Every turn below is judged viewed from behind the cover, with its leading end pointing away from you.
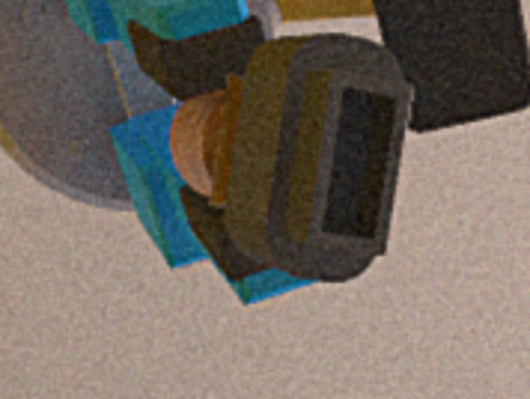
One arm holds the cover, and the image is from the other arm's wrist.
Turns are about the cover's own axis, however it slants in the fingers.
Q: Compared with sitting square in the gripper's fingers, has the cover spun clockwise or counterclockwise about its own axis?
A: counterclockwise
